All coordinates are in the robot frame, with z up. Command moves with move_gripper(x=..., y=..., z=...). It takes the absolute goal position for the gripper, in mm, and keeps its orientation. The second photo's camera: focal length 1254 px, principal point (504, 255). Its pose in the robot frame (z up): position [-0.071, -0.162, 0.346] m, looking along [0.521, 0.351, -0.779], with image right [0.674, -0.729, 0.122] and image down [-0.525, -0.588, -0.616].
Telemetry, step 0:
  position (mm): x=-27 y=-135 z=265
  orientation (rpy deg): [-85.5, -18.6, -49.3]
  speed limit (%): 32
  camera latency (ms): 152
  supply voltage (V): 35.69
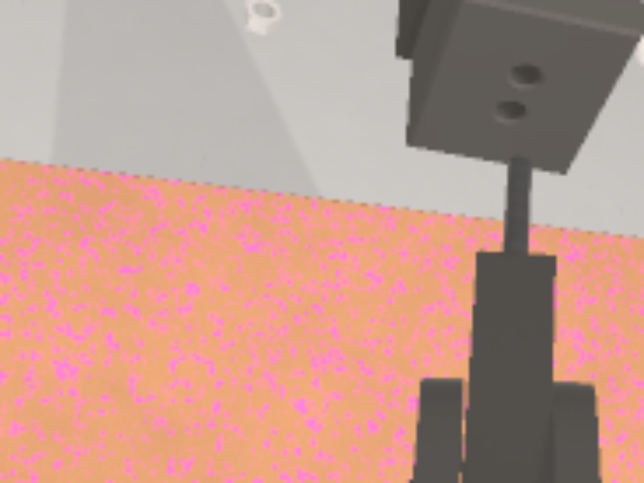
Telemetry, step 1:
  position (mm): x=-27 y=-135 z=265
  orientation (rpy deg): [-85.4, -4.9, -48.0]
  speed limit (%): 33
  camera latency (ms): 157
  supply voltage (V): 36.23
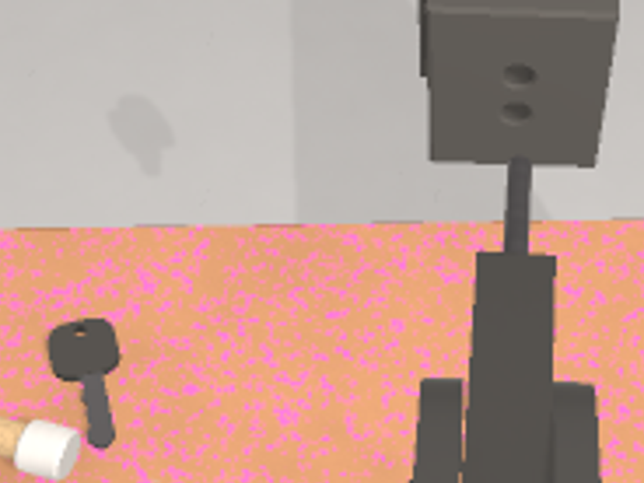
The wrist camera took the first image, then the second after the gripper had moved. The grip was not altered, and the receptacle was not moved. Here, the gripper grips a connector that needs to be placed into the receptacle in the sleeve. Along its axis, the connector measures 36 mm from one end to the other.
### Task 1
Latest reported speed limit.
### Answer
33%

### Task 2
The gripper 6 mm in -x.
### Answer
move_gripper(x=-33, y=-135, z=265)

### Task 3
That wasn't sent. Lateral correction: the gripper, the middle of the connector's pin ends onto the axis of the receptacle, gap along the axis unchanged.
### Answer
move_gripper(x=-27, y=-135, z=265)
